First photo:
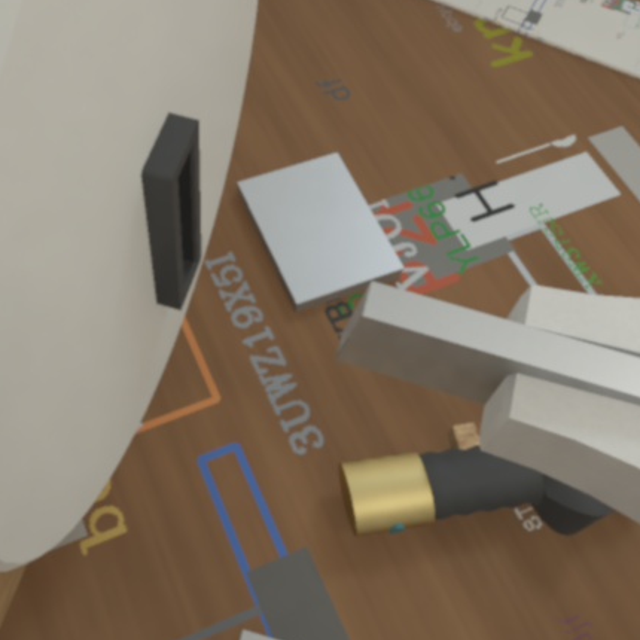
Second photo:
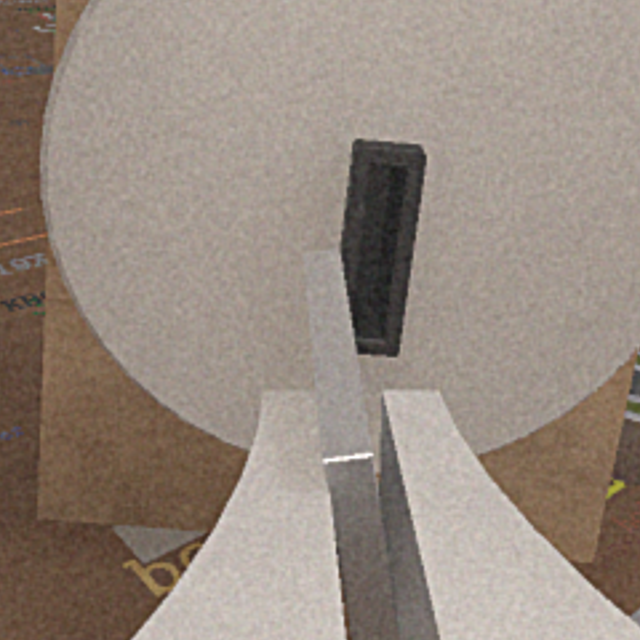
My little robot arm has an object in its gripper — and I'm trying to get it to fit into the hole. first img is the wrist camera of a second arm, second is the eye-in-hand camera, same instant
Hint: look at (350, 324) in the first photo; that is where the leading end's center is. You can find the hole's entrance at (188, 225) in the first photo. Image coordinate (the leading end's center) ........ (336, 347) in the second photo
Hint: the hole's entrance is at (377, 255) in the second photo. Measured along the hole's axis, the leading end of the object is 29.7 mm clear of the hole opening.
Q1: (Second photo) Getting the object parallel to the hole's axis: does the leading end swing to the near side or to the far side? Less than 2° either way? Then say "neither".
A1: Far side
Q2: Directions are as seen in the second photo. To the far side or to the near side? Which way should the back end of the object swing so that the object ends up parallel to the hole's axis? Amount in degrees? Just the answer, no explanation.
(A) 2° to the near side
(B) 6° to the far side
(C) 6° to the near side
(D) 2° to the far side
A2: A
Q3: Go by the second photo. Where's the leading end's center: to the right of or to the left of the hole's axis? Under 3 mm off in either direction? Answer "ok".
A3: Left
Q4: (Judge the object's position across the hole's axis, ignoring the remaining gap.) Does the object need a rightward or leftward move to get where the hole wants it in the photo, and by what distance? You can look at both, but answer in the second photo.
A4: Rightward, 9.1 mm
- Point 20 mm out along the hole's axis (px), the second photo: (391, 312)
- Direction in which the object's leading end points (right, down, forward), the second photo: [0.00, -0.30, 0.95]
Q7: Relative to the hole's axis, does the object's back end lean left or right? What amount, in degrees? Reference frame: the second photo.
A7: 0°
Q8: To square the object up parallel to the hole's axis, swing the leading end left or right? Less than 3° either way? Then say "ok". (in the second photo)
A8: ok
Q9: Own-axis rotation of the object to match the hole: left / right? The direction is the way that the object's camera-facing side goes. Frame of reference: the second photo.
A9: Right
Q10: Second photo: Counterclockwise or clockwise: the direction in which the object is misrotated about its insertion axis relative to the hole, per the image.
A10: counterclockwise
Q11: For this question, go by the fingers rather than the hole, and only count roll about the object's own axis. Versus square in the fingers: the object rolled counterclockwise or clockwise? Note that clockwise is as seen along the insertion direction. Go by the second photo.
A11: Counterclockwise
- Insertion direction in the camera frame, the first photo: [-0.95, -0.27, 0.14]
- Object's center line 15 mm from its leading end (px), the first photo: (445, 352)
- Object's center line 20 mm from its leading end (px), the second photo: (348, 437)
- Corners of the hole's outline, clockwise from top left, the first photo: (193, 145), (196, 262), (185, 290), (179, 177)
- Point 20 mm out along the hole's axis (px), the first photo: (305, 257)
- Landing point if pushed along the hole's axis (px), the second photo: (325, 257)
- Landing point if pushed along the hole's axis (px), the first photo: (170, 274)
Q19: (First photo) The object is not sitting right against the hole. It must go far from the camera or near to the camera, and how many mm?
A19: Far from the camera, by 3.7 mm.
